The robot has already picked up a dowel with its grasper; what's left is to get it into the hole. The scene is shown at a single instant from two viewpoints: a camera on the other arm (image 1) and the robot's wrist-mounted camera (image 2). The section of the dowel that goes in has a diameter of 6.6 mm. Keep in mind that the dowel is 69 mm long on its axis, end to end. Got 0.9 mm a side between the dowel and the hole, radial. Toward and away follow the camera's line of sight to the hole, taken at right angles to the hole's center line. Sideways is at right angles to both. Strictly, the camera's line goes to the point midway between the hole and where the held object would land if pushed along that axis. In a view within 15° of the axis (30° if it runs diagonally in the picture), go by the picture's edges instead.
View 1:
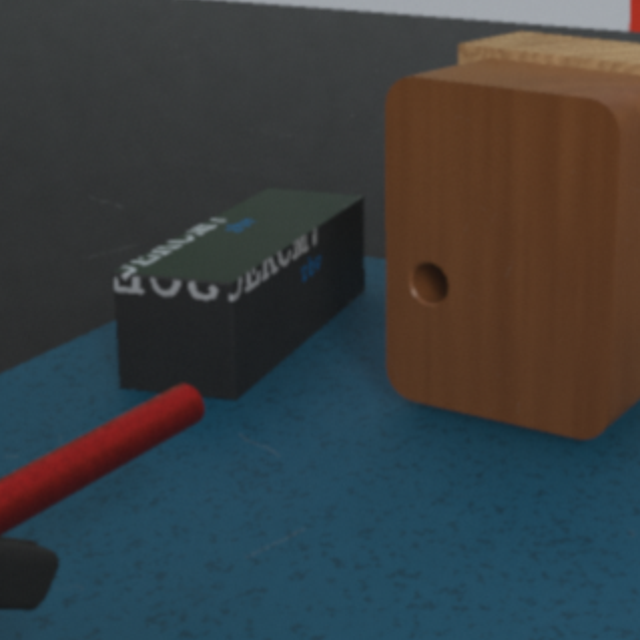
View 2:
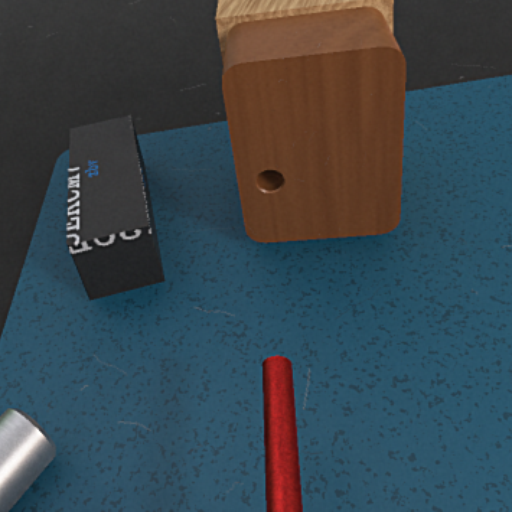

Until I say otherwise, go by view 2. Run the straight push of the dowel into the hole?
Yes. It's lined up and straight, so guide it straight in.
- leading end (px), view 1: (187, 404)
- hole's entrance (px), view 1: (429, 284)
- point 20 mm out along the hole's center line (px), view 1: (369, 313)
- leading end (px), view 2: (277, 364)
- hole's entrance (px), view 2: (269, 181)
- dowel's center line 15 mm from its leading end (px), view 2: (280, 430)
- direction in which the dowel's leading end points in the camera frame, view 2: [0.04, -0.60, 0.80]
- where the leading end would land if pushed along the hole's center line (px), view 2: (270, 181)
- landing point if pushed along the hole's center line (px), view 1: (430, 284)
